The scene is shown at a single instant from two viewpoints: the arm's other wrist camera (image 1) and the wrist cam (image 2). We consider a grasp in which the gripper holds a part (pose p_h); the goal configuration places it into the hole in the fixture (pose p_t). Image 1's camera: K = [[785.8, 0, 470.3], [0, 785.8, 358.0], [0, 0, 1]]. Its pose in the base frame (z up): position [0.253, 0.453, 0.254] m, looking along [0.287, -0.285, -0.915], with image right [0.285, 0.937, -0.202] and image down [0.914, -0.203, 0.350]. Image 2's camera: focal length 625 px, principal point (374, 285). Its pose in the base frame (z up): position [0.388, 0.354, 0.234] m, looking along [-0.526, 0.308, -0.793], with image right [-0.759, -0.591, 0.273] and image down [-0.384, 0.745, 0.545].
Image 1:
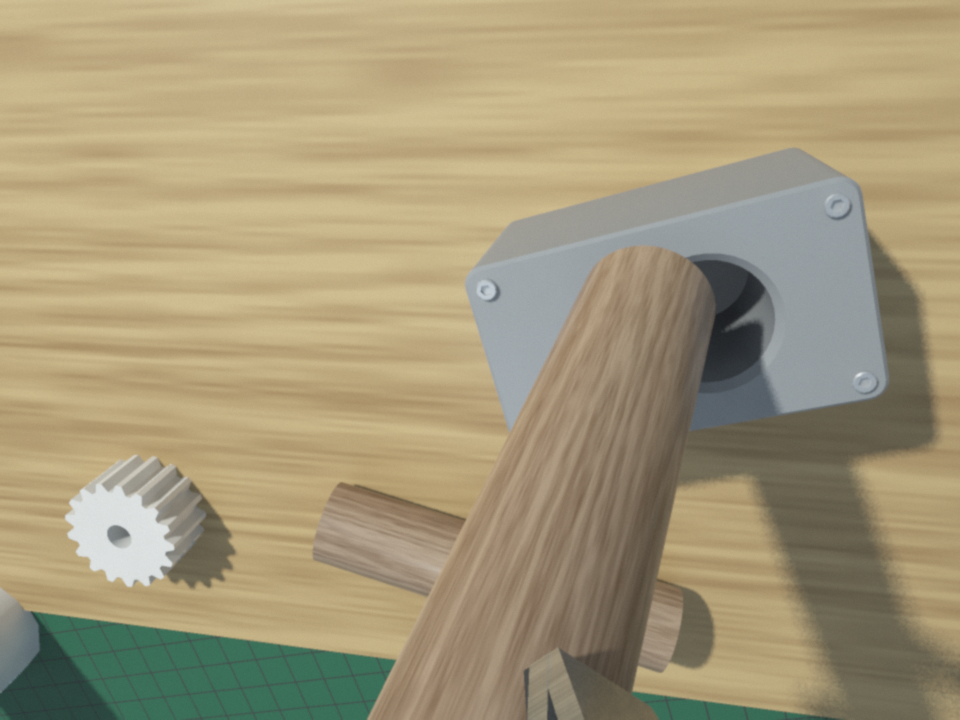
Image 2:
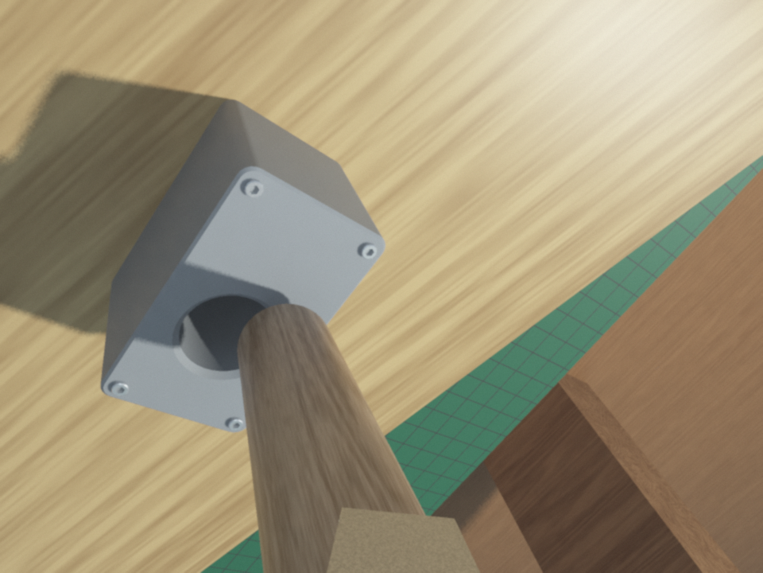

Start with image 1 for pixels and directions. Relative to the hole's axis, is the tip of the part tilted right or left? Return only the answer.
right

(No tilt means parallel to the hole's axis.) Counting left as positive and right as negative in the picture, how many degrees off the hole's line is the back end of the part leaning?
11.9°

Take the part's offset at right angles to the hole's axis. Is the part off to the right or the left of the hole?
It's off to the left.

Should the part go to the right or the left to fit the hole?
It should go to the right.

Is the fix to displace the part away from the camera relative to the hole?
Yes

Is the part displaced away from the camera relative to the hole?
No

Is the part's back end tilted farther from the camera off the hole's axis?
yes

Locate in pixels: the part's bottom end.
(646, 305)

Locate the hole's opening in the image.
(707, 325)

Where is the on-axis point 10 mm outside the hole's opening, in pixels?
(710, 339)

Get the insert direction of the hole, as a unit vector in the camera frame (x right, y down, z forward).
[0.20, -0.35, 0.91]

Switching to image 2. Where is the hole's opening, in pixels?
(228, 338)

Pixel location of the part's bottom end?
(285, 348)

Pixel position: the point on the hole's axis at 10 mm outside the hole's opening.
(231, 359)

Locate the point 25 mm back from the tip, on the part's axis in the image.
(296, 384)

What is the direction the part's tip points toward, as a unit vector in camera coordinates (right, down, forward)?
[-0.25, -0.28, 0.93]

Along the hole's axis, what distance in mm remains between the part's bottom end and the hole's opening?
12 mm

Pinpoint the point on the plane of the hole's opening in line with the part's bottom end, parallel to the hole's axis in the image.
(279, 324)

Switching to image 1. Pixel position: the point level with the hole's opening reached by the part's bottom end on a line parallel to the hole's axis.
(646, 290)

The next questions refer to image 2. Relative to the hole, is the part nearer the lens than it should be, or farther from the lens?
Nearer

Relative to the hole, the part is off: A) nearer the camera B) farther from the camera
A
